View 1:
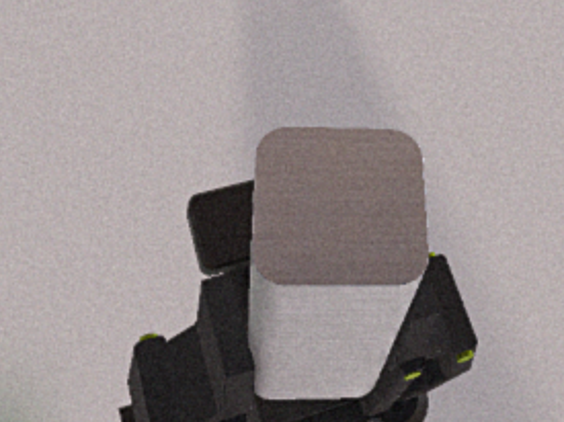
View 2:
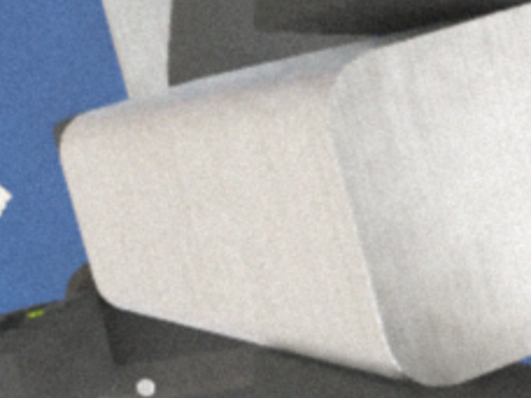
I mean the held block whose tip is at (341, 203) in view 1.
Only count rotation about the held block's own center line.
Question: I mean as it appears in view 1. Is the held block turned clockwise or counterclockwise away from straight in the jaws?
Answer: clockwise
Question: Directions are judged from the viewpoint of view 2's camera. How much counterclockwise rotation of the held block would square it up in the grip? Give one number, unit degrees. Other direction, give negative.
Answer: -17
